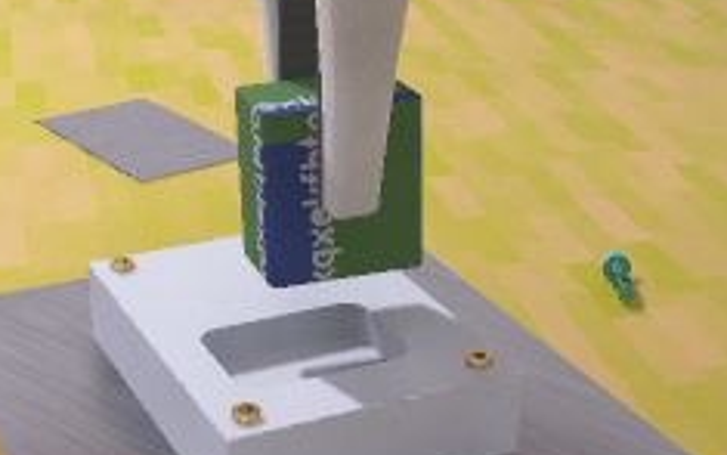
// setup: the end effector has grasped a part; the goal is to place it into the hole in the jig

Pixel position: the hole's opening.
(304, 343)
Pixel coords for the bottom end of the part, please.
(332, 258)
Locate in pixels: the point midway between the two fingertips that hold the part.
(322, 183)
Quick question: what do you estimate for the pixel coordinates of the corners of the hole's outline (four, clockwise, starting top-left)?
(193, 333), (357, 299), (417, 354), (244, 393)
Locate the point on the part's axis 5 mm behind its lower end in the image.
(331, 232)
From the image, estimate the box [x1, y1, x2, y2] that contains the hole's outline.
[193, 299, 417, 393]
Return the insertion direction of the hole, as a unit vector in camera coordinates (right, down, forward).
[-0.02, 0.89, 0.46]
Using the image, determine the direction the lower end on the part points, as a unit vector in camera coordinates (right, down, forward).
[0.01, 0.91, 0.42]
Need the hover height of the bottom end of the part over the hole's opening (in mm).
11.8
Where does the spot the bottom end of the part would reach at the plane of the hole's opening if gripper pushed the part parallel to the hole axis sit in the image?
(332, 316)
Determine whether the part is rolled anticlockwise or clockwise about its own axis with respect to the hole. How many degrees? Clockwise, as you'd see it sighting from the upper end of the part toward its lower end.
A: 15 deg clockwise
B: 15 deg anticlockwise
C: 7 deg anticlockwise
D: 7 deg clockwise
D
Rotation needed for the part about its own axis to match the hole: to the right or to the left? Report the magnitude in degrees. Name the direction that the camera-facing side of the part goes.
7 deg right
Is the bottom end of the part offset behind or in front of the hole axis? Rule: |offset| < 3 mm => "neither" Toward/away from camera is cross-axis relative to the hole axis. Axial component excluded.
behind
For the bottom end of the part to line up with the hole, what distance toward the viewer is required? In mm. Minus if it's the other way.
10.9
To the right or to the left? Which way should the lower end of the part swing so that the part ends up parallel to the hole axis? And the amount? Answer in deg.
2 deg left
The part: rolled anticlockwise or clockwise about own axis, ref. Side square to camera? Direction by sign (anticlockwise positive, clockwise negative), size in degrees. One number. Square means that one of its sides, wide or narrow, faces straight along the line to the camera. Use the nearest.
18
